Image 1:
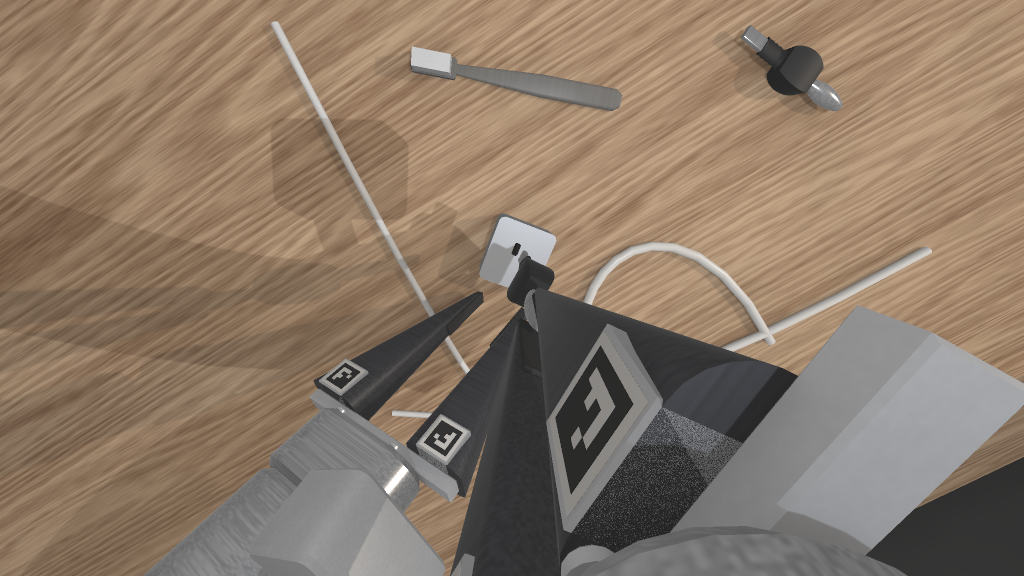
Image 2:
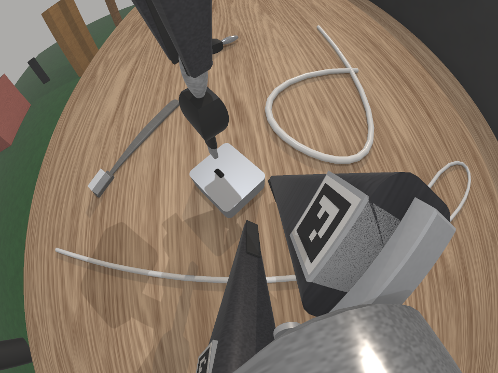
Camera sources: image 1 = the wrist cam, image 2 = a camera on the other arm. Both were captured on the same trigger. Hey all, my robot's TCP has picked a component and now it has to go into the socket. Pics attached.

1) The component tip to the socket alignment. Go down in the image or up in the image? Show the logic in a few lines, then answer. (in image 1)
Tip at (522, 256), socket at (516, 249)
Gap along the axis ≈ 22.1 mm
Pushed straight in, it lands at (518, 247)
Its miss has a component of 1.6 px up in the image
Scale that way ≈ 1.5 px/mm
Offset = 1.6 / 1.5 = 1.1 mm
Final answer: Down

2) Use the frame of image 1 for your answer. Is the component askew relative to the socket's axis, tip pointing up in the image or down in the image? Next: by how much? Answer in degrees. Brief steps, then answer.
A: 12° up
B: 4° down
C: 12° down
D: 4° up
Tip at (522, 256)
50 mm back along its center line: (531, 290)
If it were straight, that would be at (535, 282)
The difference has a component of 7.9 px down in the image
At about 2.06 px/mm, that's 7.9 / 2.06 = 3.8 mm
Its tail end leans asin(3.8 / 50) = 4° that way, so its tip points up in the image
Final answer: D

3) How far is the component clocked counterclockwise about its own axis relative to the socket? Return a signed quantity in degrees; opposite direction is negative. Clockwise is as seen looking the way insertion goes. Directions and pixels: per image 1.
-6
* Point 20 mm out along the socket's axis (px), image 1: (519, 257)
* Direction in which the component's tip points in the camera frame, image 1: [-0.06, -0.39, 0.92]
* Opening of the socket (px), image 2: (219, 173)
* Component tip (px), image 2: (213, 154)
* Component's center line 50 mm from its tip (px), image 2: (200, 100)
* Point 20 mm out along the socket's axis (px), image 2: (214, 158)
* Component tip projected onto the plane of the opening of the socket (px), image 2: (219, 170)

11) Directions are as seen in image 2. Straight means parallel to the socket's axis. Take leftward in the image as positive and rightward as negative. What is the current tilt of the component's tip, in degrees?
2°
